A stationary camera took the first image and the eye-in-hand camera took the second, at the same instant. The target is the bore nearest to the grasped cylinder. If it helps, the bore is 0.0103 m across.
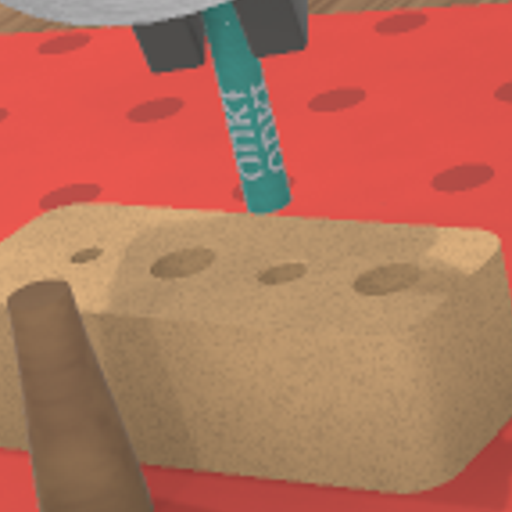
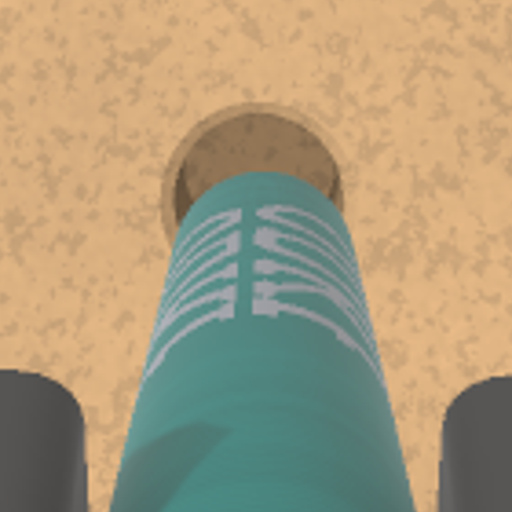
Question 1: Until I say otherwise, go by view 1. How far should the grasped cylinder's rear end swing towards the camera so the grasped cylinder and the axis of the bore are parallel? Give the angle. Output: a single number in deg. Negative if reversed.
0
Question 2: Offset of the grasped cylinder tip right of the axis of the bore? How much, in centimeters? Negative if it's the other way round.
0.0
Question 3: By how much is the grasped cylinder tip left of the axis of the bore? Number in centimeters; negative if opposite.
0.0
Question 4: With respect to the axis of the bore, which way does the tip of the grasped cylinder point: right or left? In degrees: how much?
0 deg
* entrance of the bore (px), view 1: (283, 270)
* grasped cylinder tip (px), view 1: (269, 203)
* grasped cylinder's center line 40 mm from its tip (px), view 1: (229, 28)
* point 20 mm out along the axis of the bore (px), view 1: (263, 185)
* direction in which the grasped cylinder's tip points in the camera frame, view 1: [0.13, 0.93, 0.35]
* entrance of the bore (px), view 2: (258, 201)
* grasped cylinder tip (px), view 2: (263, 264)
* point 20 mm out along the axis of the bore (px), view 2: (256, 281)
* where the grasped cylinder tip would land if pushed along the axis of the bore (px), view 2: (264, 204)
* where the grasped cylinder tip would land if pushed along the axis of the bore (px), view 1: (285, 271)
